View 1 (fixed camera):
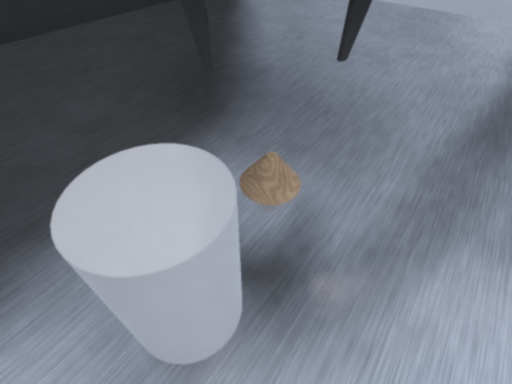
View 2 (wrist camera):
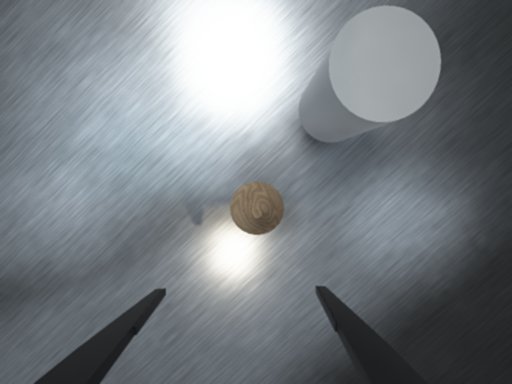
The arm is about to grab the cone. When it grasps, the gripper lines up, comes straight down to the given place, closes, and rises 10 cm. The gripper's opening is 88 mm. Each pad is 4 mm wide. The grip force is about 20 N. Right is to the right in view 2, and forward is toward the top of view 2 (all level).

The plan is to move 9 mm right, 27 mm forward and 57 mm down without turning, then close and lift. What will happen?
It slips out as the fingers close.
